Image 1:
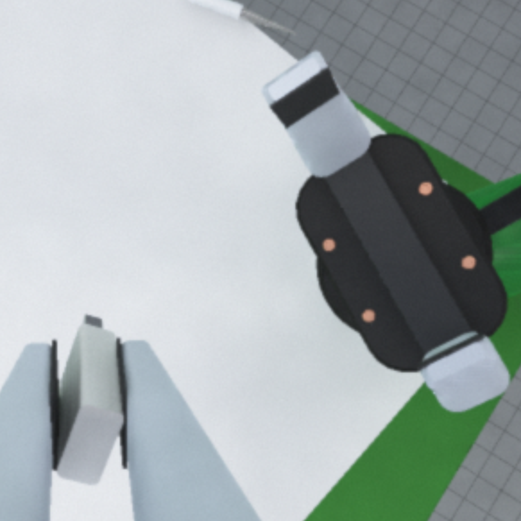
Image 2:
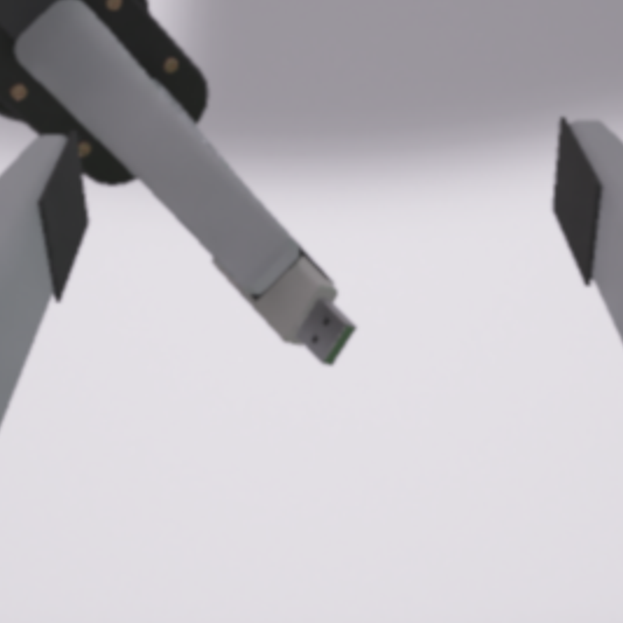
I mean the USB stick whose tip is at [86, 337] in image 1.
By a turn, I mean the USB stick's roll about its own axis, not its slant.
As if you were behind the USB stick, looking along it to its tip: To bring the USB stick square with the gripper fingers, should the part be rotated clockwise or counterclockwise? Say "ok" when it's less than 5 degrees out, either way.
Counterclockwise
